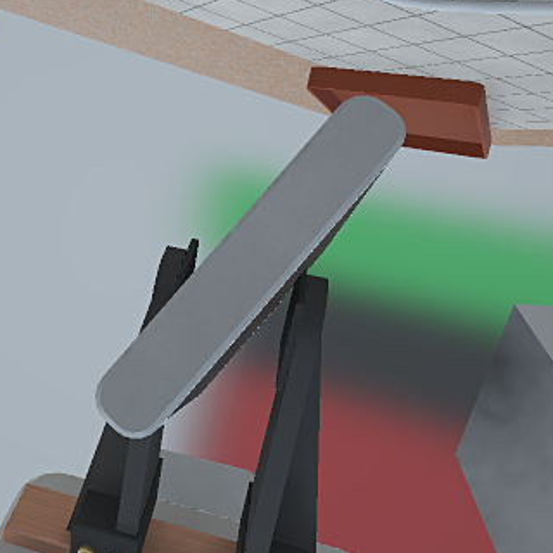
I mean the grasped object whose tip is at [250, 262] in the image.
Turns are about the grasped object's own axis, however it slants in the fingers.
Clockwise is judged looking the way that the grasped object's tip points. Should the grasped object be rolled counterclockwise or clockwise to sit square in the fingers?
Clockwise
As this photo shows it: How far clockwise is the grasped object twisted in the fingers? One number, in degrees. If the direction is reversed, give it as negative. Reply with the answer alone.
29
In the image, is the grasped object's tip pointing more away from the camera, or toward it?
Toward
